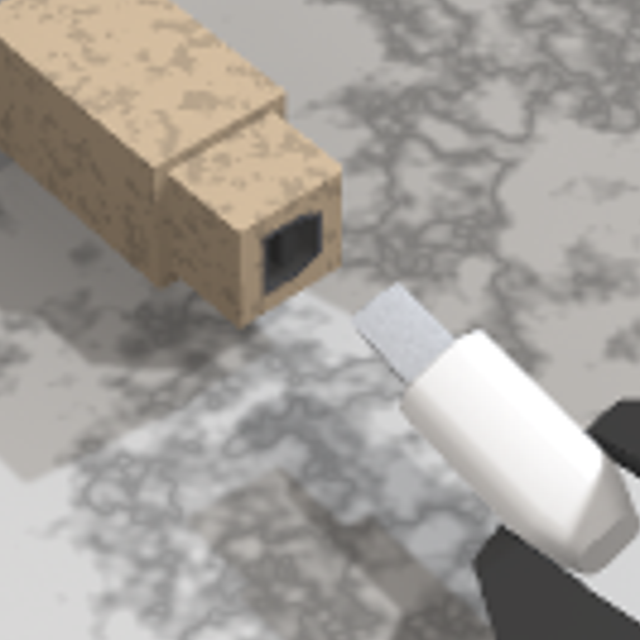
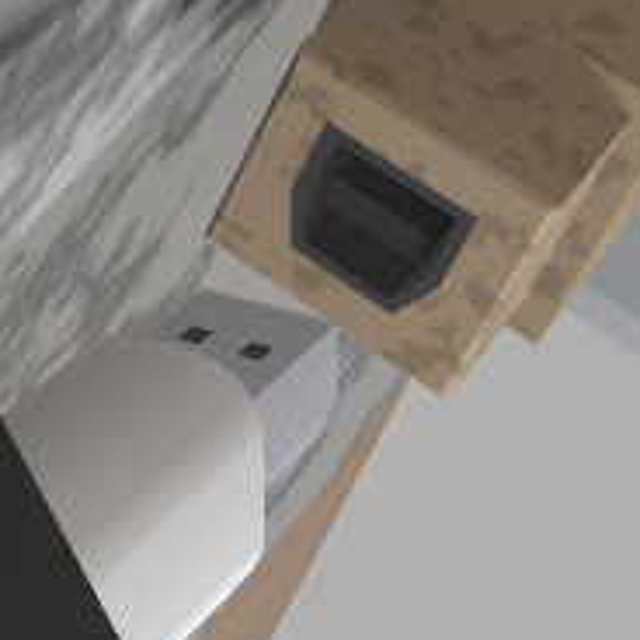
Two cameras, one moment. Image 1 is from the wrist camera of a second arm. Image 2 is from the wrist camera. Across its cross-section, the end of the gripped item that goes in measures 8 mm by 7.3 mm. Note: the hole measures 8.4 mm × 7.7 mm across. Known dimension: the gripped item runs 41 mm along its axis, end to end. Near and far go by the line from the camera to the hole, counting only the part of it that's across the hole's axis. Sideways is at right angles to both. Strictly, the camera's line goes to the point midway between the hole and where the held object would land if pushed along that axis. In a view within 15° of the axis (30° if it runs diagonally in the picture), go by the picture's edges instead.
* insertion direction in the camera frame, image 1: [-0.67, -0.52, 0.53]
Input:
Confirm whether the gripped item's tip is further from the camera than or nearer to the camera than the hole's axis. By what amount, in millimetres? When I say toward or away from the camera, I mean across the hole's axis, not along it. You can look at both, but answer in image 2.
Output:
1 mm further
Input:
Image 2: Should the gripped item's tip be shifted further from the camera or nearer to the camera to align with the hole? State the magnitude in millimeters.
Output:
1 mm nearer
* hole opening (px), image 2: (370, 225)
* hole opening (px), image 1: (292, 249)
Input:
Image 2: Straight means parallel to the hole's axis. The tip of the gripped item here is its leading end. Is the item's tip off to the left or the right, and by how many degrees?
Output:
The right, 4°
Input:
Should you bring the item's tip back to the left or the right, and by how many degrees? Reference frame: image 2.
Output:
The left, 4°
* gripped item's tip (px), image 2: (271, 363)
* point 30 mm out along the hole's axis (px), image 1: (462, 392)
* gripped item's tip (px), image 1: (382, 312)
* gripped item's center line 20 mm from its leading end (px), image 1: (489, 422)
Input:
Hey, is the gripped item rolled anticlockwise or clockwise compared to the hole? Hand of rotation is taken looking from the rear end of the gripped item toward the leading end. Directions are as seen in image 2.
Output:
anticlockwise
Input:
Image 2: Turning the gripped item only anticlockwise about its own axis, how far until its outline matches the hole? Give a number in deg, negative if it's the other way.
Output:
-26
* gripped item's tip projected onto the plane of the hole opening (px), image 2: (379, 243)
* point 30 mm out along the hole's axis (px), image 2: (143, 477)
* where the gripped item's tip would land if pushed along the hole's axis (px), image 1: (297, 241)
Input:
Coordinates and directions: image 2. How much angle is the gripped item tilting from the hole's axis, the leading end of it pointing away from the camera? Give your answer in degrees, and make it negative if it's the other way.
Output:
4
